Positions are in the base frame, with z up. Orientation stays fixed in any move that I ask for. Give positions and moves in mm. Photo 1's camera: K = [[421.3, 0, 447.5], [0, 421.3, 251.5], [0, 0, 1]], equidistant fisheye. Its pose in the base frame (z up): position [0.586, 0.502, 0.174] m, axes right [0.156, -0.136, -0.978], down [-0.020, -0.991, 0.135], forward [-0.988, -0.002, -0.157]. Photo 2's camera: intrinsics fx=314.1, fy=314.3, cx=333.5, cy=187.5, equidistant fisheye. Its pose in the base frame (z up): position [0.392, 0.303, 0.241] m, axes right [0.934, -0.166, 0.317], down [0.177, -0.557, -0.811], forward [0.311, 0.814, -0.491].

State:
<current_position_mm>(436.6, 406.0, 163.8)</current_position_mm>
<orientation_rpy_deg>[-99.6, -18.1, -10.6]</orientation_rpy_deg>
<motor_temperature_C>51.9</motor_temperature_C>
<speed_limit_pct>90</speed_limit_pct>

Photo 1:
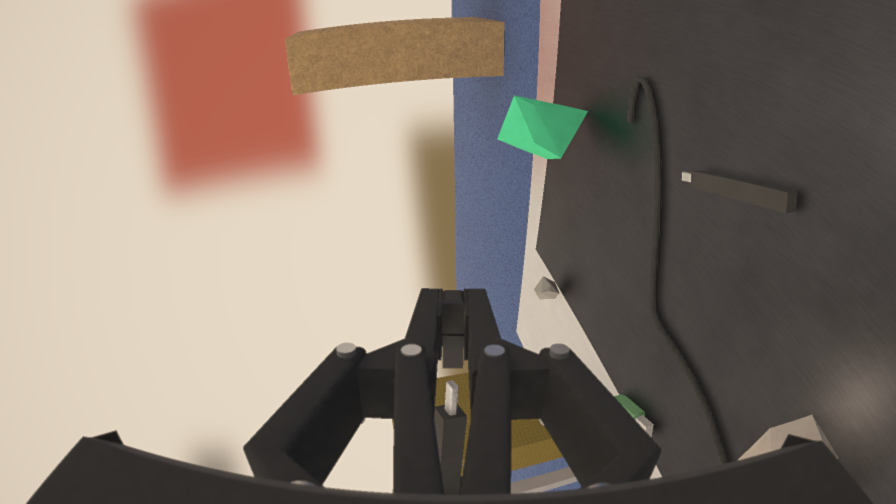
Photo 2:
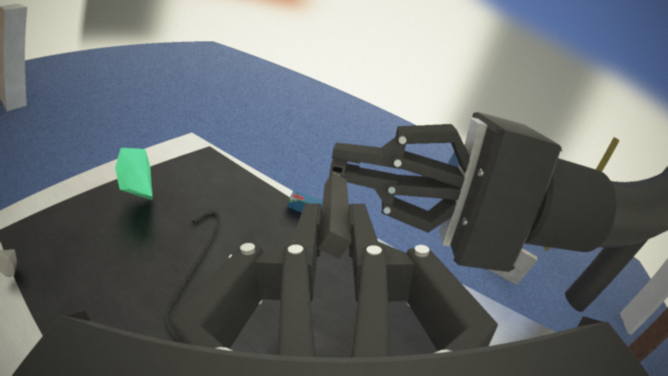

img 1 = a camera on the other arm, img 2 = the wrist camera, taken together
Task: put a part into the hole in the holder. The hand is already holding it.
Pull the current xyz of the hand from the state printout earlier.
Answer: (436.6, 406.0, 163.8)

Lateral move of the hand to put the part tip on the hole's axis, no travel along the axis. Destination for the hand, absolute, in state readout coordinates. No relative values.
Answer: (436.6, 406.0, 163.7)
